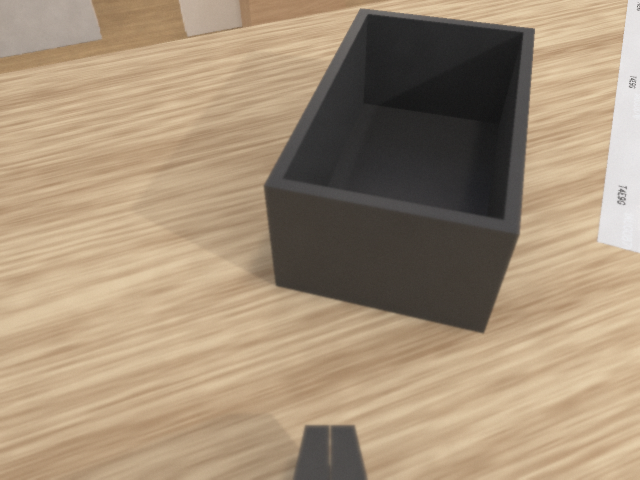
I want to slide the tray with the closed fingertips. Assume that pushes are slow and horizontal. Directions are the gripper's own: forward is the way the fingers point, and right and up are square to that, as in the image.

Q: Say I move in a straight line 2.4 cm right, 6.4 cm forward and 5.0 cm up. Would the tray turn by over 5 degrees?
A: No
